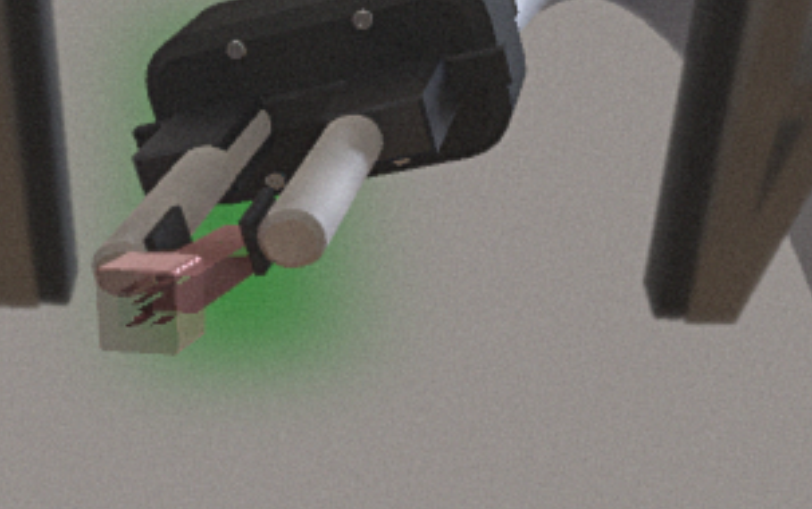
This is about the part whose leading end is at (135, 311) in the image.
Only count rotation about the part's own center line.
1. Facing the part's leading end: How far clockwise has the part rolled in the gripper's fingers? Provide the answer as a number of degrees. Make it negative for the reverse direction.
12
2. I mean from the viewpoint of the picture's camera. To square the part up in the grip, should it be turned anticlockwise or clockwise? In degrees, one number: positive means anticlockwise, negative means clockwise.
12
